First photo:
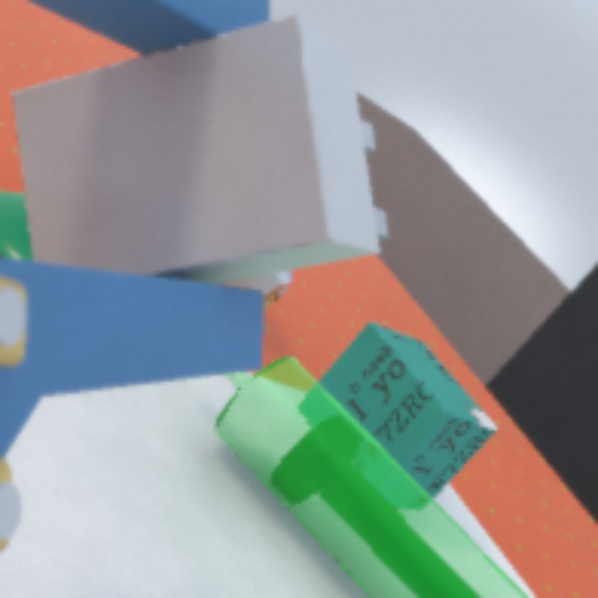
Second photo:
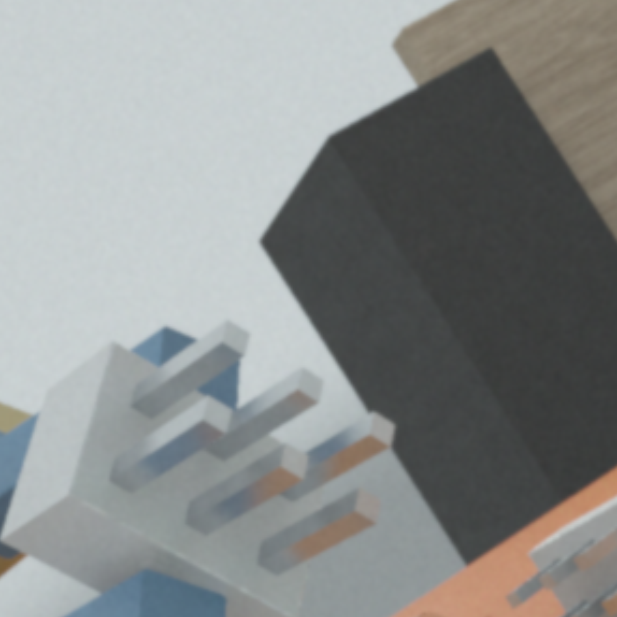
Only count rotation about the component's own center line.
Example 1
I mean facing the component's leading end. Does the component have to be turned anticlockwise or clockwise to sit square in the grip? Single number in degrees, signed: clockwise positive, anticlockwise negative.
-10

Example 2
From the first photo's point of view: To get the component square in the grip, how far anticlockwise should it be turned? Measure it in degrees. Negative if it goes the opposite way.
-10

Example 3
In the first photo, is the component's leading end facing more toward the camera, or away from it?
Away

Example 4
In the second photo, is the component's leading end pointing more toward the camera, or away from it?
Toward

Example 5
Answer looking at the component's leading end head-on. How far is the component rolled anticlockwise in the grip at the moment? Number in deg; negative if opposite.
-10
